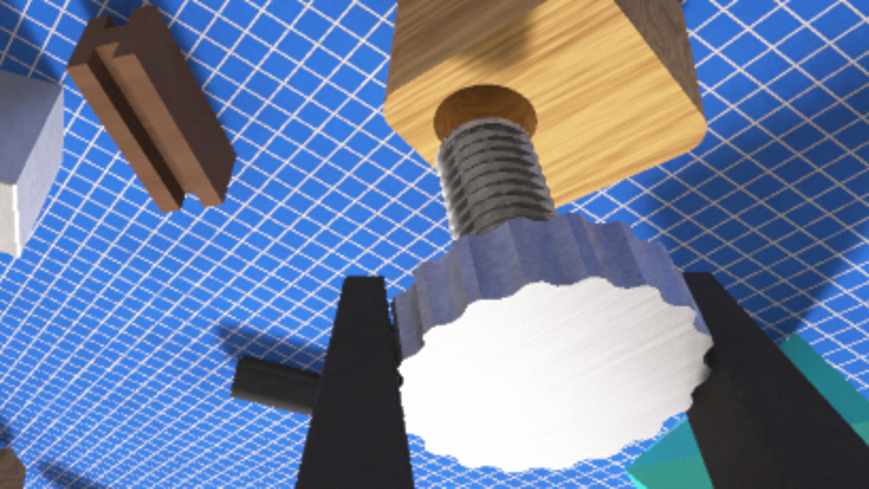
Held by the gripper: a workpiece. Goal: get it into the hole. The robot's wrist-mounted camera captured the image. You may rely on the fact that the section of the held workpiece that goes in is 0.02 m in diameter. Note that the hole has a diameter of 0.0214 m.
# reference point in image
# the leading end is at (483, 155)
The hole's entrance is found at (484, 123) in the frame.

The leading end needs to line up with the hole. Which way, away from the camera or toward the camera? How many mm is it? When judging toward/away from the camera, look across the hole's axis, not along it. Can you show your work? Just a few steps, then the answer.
Leading end at (483, 155), hole at (484, 123)
Gap along the axis ≈ 11.2 mm
Pushed straight in, it lands at (484, 117)
Its miss has a component of 5.9 px toward the camera
Scale that way ≈ 3.56 px/mm
Offset = 5.9 / 3.56 = 1.7 mm
=> Away, 1.7 mm
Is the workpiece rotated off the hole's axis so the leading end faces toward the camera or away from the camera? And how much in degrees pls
Away, 6°
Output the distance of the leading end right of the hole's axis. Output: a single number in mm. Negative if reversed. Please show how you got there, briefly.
Leading end at (483, 155), hole at (484, 123)
Gap along the axis ≈ 11.2 mm
Pushed straight in, it lands at (484, 117)
Its miss has a component of 0.2 px right
Scale that way ≈ 4.89 px/mm
Offset = 0.2 / 4.89 = 0.0 mm
=> 0.0
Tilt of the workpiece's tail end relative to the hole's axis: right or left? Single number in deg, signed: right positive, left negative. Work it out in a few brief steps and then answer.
Leading end at (483, 155)
50 mm back along its center line: (538, 348)
If it were straight, that would be at (477, 367)
The difference has a component of 59.6 px right
At about 6.35 px/mm, that's 59.6 / 6.35 = 9.4 mm
Its tail end leans asin(9.4 / 50) = 11° that way, so its leading end points left
=> +11
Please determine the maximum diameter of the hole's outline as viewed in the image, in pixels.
104 px
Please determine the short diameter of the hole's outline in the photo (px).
75 px
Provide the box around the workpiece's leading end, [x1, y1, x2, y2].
[438, 118, 529, 189]
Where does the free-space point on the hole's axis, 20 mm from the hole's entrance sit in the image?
(482, 193)
